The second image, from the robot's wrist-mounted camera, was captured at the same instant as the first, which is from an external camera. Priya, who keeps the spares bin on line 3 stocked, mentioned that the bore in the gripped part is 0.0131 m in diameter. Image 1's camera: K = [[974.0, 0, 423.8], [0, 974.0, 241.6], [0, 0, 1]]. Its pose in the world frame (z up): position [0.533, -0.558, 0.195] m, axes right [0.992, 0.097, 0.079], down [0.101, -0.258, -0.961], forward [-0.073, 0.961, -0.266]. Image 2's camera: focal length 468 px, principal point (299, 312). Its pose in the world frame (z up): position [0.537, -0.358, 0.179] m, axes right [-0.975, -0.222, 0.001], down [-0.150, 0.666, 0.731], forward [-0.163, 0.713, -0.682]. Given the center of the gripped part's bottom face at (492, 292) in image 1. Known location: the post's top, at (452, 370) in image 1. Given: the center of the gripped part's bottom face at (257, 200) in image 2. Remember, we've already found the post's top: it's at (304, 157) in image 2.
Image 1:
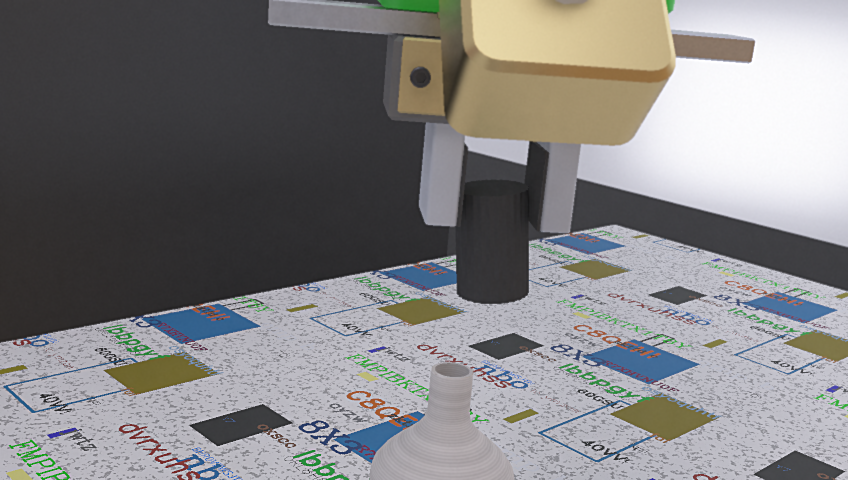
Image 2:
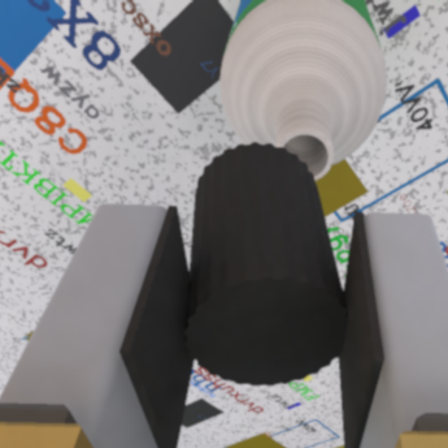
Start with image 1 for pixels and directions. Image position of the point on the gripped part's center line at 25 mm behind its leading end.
(491, 198)
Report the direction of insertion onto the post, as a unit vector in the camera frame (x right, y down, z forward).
[-0.08, 0.96, 0.27]
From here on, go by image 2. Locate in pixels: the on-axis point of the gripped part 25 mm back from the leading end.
(267, 320)
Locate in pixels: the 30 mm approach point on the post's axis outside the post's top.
(306, 254)
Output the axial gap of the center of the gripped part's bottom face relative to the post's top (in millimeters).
25 mm
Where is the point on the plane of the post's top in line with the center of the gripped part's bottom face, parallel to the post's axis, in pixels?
(265, 125)
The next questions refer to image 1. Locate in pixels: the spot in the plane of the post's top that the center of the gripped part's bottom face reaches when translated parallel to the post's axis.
(483, 380)
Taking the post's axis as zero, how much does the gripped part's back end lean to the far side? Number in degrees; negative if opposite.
-1.3
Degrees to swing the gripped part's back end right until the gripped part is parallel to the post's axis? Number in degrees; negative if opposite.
6.1
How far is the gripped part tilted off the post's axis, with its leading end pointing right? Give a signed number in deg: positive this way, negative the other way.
6.1
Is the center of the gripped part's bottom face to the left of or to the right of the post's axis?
Right
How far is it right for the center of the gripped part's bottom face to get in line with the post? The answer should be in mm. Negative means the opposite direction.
-9
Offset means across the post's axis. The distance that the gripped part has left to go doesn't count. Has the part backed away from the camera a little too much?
No
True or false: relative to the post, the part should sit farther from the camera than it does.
True
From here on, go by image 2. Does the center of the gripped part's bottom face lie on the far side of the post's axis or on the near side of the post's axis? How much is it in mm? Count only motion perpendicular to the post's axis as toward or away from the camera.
Near side, 6 mm
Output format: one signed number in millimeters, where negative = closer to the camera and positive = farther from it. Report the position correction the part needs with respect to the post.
6
